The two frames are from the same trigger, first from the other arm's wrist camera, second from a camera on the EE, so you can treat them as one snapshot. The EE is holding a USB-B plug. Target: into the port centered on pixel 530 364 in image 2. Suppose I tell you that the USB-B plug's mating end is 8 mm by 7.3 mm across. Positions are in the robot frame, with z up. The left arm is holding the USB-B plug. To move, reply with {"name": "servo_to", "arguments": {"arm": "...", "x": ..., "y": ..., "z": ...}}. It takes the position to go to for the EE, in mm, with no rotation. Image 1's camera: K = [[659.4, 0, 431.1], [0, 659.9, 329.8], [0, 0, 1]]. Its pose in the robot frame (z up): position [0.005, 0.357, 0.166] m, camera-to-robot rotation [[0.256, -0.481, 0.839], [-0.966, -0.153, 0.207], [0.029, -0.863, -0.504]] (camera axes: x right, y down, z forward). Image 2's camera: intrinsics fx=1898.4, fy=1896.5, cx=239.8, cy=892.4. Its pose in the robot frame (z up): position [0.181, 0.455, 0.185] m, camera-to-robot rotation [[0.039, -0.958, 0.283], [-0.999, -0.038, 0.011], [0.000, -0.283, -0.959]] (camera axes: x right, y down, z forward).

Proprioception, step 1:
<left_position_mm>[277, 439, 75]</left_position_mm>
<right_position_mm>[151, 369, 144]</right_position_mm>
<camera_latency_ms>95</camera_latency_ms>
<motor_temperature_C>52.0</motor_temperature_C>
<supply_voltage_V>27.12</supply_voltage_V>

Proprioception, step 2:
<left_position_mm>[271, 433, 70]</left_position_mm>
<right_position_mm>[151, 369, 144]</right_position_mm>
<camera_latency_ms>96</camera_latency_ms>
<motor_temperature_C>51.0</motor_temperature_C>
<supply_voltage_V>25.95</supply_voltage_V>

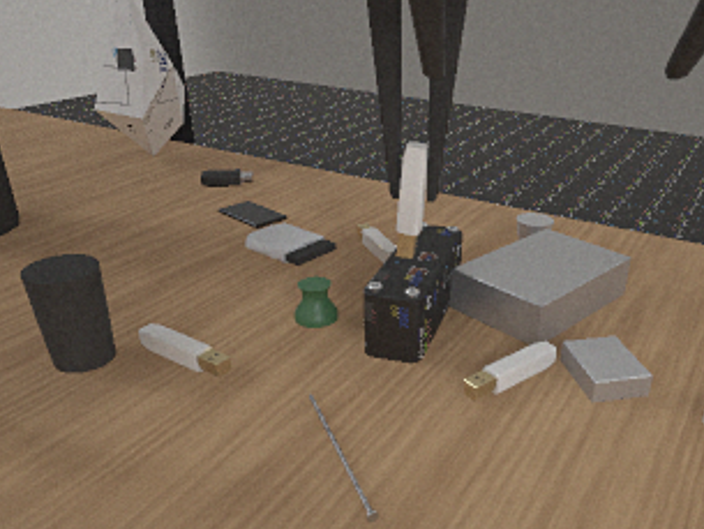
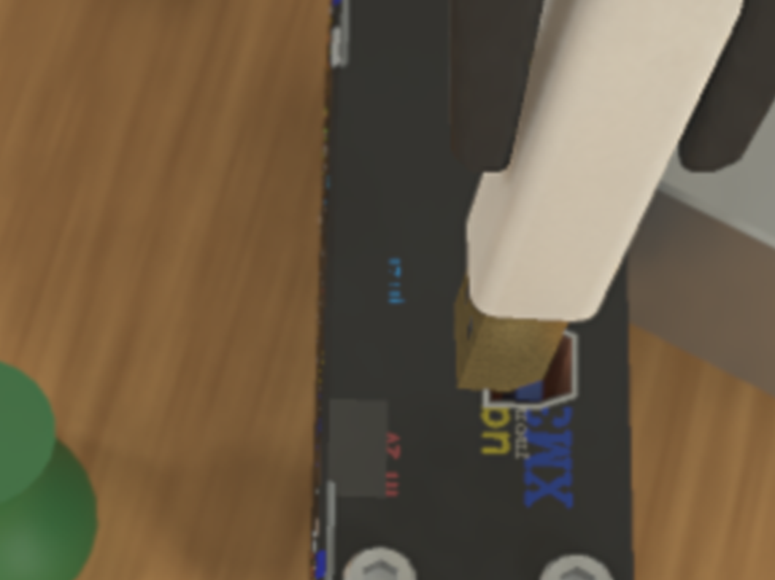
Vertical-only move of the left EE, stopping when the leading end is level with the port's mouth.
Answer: {"name": "servo_to", "arguments": {"arm": "left", "x": 271, "y": 433, "z": 60}}
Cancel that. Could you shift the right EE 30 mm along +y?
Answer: {"name": "servo_to", "arguments": {"arm": "right", "x": 151, "y": 399, "z": 144}}
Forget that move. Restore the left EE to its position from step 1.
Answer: {"name": "servo_to", "arguments": {"arm": "left", "x": 277, "y": 439, "z": 75}}
